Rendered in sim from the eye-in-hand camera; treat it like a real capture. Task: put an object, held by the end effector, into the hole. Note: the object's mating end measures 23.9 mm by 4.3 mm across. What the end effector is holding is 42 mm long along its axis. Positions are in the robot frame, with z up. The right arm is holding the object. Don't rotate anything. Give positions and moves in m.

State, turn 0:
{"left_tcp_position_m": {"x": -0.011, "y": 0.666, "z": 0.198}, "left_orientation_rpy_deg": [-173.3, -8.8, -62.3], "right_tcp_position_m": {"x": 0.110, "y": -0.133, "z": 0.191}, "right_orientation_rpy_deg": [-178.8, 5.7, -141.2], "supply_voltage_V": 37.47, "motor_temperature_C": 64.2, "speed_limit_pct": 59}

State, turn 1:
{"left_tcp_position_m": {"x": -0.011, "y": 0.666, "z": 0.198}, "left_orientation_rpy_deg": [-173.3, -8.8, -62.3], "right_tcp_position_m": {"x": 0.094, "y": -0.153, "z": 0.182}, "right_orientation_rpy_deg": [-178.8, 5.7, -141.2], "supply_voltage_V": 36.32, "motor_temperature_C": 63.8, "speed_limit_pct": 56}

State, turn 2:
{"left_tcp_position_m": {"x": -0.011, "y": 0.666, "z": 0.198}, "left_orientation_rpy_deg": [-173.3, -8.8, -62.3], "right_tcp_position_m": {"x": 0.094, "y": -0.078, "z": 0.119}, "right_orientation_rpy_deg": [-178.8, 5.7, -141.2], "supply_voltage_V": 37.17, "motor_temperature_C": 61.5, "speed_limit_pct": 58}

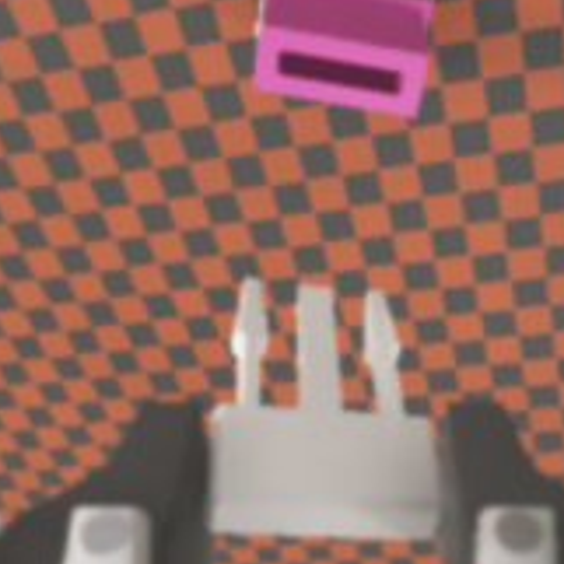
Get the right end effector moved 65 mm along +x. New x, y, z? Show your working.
Now at {"x": 0.094, "y": -0.078, "z": 0.119}
Move by {"x": 0.065, "y": 0.000, "z": 0.000}
x: 0.094 + 0.065 = 0.159
y: -0.078 + 0.000 = -0.078
z: 0.119 + 0.000 = 0.119
So: {"x": 0.159, "y": -0.078, "z": 0.119}
